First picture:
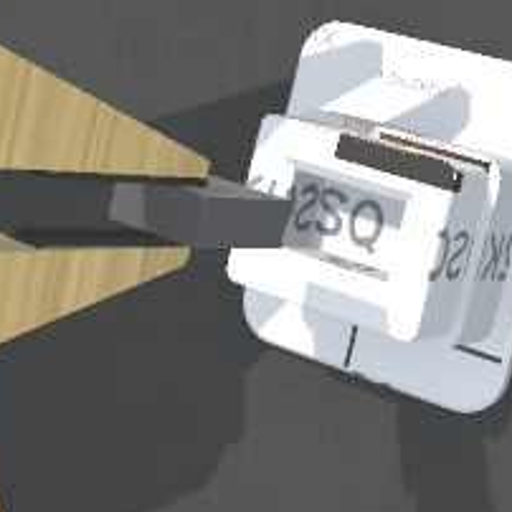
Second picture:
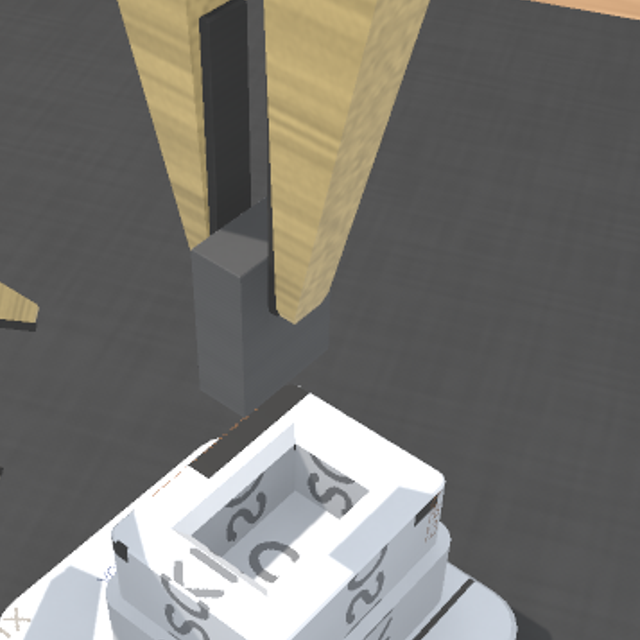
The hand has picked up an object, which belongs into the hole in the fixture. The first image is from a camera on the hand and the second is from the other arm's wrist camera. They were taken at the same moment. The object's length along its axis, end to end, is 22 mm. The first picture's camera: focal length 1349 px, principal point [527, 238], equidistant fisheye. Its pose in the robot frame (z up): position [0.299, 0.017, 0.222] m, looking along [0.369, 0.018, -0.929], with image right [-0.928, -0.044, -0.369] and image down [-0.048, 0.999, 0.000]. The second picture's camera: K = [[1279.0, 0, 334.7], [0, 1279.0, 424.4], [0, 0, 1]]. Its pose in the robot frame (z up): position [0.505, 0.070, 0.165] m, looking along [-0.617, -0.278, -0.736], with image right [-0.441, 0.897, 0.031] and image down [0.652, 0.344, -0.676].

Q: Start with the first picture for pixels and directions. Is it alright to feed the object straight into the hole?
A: Yes. It's lined up and straight, so slide it straight in.
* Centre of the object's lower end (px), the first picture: [244, 210]
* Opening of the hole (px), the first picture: [334, 224]
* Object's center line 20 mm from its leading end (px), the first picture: [162, 207]
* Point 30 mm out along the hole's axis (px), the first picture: [231, 222]
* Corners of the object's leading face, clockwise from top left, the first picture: [209, 174], [292, 200], [281, 247], [198, 220]
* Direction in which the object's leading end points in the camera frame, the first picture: [0.37, 0.00, 0.93]
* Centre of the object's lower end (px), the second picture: [265, 369]
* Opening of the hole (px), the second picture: [281, 504]
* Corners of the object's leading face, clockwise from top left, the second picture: [200, 390], [284, 323], [328, 349], [244, 419]
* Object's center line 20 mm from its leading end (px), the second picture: [263, 239]
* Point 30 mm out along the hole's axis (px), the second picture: [282, 343]
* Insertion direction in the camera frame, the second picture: [-0.03, 0.68, 0.74]
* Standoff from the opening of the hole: 25.5 mm
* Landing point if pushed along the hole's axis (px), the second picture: [267, 503]
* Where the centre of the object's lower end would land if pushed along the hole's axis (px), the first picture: [330, 213]

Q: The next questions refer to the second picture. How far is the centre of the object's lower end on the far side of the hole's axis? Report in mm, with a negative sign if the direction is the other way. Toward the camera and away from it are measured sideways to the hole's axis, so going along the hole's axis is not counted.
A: 0.2
